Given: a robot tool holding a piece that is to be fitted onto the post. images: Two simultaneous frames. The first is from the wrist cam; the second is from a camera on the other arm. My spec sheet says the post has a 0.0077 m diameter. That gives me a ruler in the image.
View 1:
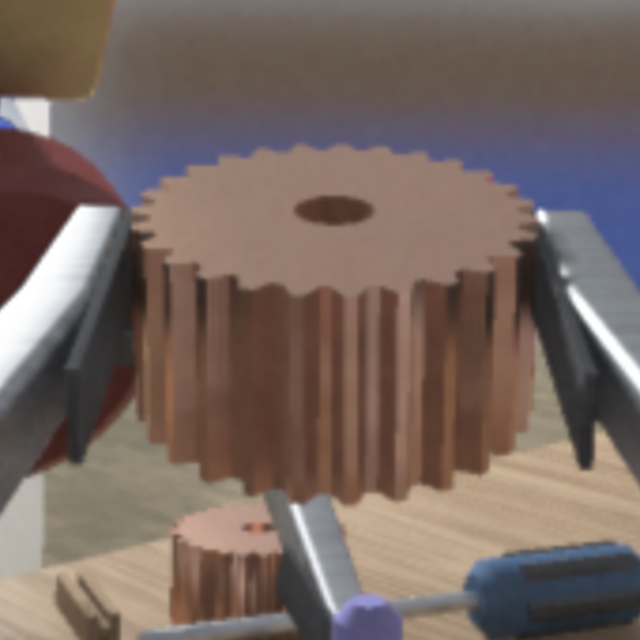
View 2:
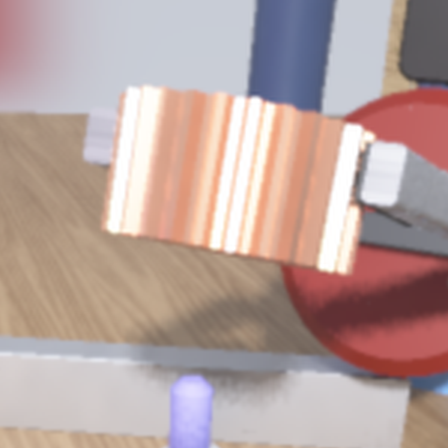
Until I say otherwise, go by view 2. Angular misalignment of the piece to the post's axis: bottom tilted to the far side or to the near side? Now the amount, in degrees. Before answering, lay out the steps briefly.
If it were straight, the piece would be seen about 75° from end-on
It's seen about 91° from end-on
Its top leans 91 - 75 = 16° to the far side, so its bottom points to the near side
So: 16 degrees to the near side

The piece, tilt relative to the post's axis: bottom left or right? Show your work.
Bottom at (226, 252)
20 mm back along its center line: (247, 130)
If it were straight, that would be at (233, 129)
The difference has a component of 14.7 px right
At about 6.08 px/mm, that's 14.7 / 6.08 = 2.4 mm
Its top leans asin(2.4 / 20) = 7° that way, so its bottom points left
So: left

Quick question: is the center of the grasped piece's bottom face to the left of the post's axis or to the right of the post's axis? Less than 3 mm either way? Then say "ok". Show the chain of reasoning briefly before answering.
Bottom at (226, 252), post at (192, 379)
Gap along the axis ≈ 23.0 mm
Pushed straight on, it lands at (218, 379)
Its miss has a component of 26.3 px right
Scale that way ≈ 5.48 px/mm
Offset = 26.3 / 5.48 = 4.8 mm
So: right

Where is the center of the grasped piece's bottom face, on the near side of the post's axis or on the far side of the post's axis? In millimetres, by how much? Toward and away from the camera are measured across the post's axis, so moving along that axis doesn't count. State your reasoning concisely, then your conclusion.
View 2: bottom at (226, 252), post at (192, 379)
View 1: bottom at (333, 395), post at (368, 600)
Let g be the gap along the axis, d the offset away from view 2's camera, and s the offset to the right in view 2
s ≈ 4.8 mm
In view 2 it looks 21.8 mm out along the axis: 0.93 g + 0.37 d - 0.01 s = 21.8
In view 1 it looks 20.9 mm out along the axis: 0.95 g - 0.29 d - 0.14 s = 20.9
Solving: g = 23.0 mm, d = 1.1 mm
So: 1.1 mm to the far side
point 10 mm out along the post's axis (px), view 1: (368, 508)
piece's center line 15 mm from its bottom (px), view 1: (333, 268)
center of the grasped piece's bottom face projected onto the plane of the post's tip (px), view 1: (332, 609)

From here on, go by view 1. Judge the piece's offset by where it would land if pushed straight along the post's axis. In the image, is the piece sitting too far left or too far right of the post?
Left
